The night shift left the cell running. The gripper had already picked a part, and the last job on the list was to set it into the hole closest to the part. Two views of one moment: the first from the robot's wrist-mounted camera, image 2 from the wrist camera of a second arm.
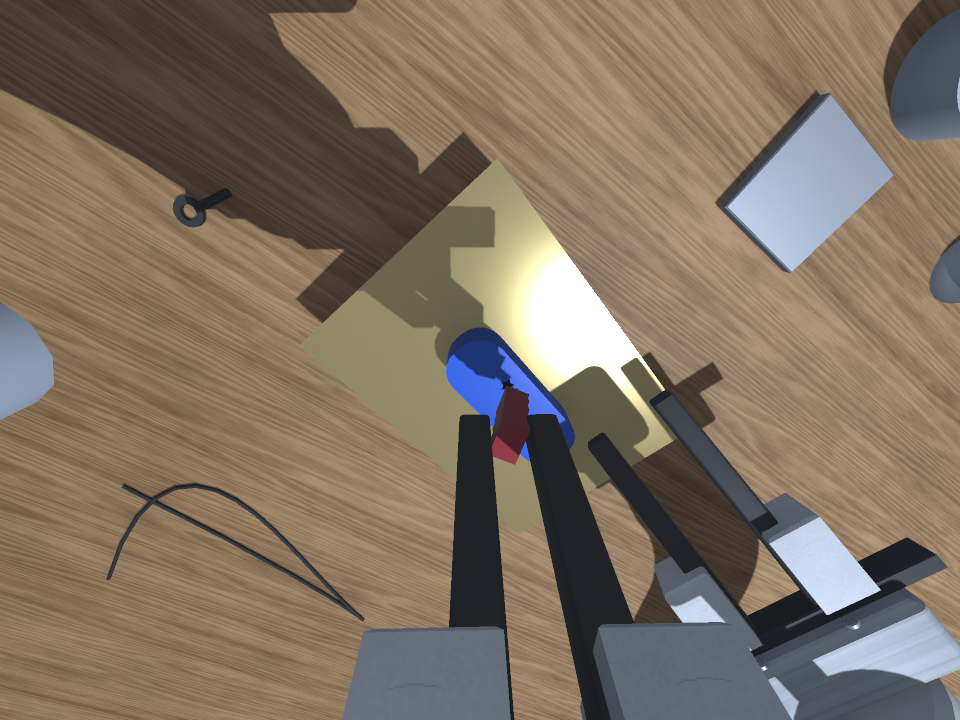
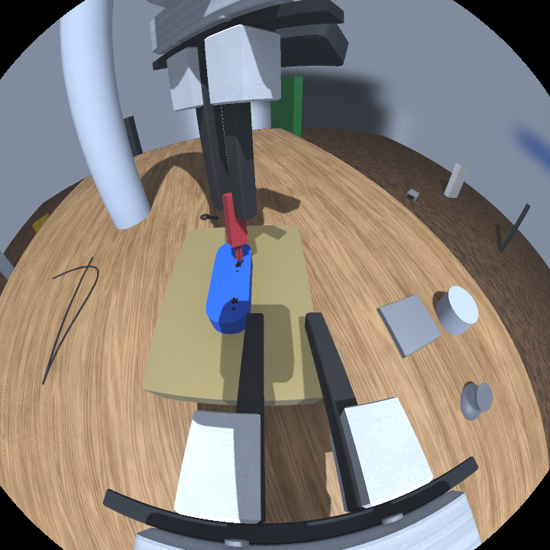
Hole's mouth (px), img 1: (507, 385)
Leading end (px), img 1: (513, 391)
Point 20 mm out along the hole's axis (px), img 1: (512, 413)
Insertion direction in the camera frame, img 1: [-0.02, -0.42, 0.91]
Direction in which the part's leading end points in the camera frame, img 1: [0.12, -0.25, 0.96]
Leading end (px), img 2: (239, 259)
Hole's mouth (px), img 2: (238, 265)
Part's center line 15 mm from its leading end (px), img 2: (237, 238)
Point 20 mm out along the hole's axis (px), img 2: (234, 242)
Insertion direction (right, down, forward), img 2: [0.02, 0.63, 0.78]
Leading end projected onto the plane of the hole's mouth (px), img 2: (240, 265)
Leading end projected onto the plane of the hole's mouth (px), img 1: (511, 384)
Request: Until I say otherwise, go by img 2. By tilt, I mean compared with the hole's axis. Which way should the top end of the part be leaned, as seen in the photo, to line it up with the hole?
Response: Left
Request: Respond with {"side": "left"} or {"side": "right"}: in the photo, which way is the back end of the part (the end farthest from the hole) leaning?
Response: {"side": "right"}
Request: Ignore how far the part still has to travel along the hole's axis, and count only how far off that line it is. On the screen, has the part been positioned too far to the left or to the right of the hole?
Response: It has been positioned too far to the right.
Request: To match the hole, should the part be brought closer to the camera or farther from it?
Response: Farther
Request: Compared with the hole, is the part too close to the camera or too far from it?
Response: Too close
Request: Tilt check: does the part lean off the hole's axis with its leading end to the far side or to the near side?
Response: Near side
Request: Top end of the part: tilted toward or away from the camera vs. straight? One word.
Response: away
